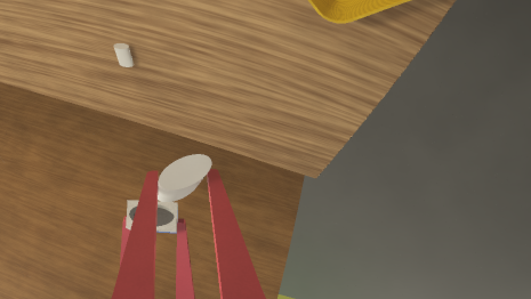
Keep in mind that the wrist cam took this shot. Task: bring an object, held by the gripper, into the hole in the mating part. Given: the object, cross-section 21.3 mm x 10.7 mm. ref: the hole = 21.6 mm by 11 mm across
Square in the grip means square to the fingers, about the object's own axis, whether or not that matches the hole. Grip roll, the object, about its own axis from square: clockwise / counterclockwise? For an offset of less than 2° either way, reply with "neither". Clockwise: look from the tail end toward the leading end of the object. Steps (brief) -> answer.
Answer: Across its leading end, its midline runs from (172, 177) to (183, 197)
Square in the fingers, that would run from (177, 175) to (178, 199)
So it's rolled about 25° counterclockwise
=> Counterclockwise
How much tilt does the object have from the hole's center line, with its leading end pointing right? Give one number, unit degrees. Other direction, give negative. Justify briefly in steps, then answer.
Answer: Leading end at (177, 187)
30 mm back along its center line: (184, 174)
If it were straight, that would be at (176, 173)
The difference has a component of 8.3 px right
At about 2.66 px/mm, that's 8.3 / 2.66 = 3.1 mm
Its tail end leans asin(3.1 / 30) = 6° that way, so its leading end points left
=> -6
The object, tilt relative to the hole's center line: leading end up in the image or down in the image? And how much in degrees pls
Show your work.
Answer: Leading end at (177, 187)
30 mm back along its center line: (184, 174)
If it were straight, that would be at (176, 173)
The difference has a component of 0.5 px down in the image
At about 2.6 px/mm, that's 0.5 / 2.6 = 0.2 mm
Its tail end leans asin(0.2 / 30) = 0° that way
=> 0°
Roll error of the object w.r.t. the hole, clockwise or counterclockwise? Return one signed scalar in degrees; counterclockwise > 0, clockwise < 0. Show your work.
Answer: Across its leading end, its midline runs from (172, 177) to (183, 197)
Matched to the hole, that would run from (178, 176) to (177, 199)
So it's rolled about 30° counterclockwise
=> 30
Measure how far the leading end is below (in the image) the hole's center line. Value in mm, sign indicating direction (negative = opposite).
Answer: -11.3
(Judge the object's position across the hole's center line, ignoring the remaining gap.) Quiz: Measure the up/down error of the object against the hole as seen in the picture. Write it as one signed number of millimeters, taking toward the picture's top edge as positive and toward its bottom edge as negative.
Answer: +11.3 mm
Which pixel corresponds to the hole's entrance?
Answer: (151, 215)
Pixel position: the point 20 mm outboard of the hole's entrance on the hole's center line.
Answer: (147, 210)
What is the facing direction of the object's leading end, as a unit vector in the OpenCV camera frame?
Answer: [-0.14, 0.21, 0.97]
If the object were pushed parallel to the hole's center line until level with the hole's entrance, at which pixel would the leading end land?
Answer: (178, 192)
